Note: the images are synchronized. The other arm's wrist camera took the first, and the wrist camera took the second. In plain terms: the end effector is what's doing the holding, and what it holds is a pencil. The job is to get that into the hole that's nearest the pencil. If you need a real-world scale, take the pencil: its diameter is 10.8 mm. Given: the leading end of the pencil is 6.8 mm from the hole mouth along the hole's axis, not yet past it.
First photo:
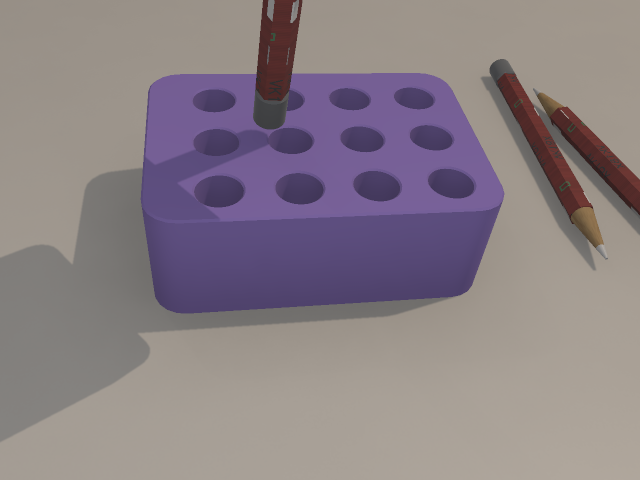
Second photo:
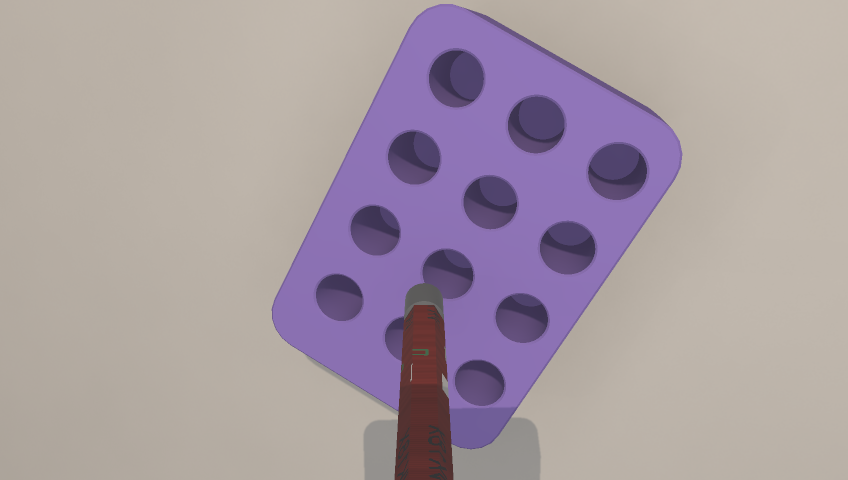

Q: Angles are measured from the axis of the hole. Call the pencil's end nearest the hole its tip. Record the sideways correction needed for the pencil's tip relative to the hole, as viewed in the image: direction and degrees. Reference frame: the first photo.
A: Right, 3.6°
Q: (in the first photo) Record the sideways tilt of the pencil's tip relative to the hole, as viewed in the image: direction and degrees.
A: Left, 3.6°
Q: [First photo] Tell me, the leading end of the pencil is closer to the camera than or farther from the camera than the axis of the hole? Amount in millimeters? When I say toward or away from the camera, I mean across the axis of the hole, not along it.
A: farther, 1.2 mm
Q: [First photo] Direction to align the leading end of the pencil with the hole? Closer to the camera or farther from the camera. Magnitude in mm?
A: closer, 1.2 mm
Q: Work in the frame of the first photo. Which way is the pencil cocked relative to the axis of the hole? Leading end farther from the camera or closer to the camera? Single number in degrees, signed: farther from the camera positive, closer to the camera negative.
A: 13.3
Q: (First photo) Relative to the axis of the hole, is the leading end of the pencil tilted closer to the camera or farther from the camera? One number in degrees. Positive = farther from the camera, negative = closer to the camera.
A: 13.3
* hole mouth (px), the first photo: (290, 139)
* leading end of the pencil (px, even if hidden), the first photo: (269, 119)
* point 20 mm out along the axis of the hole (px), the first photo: (293, 88)
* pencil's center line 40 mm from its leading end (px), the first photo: (280, 23)
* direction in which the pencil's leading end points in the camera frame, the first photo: [-0.15, 0.53, 0.84]
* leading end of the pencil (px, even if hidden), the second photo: (424, 299)
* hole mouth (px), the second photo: (447, 275)
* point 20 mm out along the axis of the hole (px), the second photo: (432, 298)
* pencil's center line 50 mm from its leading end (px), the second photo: (424, 395)
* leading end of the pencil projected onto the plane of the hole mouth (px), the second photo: (429, 291)
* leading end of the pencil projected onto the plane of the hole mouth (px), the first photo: (268, 135)
